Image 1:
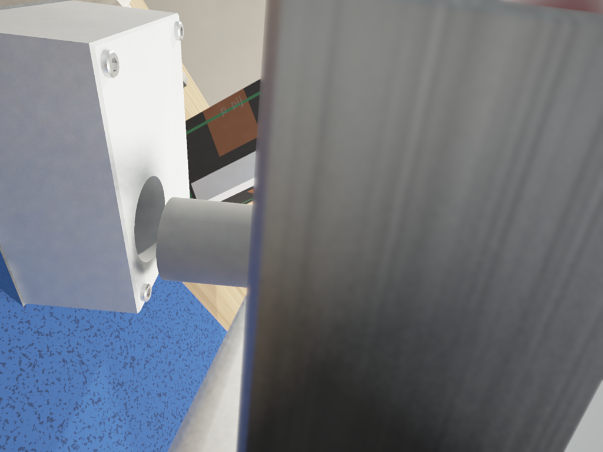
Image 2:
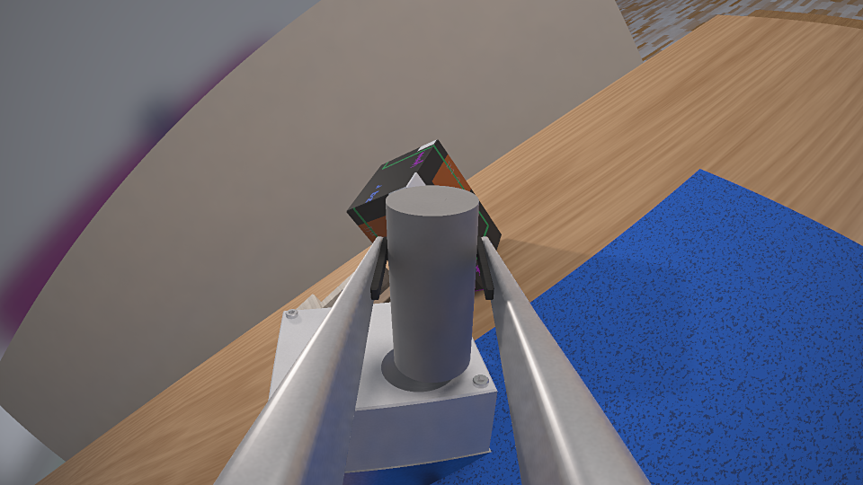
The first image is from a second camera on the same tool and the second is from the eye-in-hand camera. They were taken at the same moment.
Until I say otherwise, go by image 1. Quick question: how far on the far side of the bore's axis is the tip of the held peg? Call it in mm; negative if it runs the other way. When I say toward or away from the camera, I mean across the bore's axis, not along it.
-0.8
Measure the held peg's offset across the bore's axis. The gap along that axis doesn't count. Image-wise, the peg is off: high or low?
Low
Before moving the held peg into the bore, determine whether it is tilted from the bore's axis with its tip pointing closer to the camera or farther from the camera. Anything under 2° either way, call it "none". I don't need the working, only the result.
none
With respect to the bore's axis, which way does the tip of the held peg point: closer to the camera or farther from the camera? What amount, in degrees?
0°
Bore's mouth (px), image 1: [151, 219]
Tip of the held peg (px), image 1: [170, 238]
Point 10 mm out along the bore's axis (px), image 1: [178, 221]
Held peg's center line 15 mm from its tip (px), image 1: [210, 242]
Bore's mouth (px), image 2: [419, 365]
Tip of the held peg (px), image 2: [432, 356]
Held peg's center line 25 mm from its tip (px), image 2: [432, 305]
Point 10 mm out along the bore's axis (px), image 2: [418, 347]
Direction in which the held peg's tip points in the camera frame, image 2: [0.00, 0.92, 0.38]
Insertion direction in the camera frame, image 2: [0.00, 0.92, 0.38]
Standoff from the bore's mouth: 7.9 mm
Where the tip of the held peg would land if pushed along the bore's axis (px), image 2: [432, 370]
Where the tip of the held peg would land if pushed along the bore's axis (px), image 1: [148, 236]
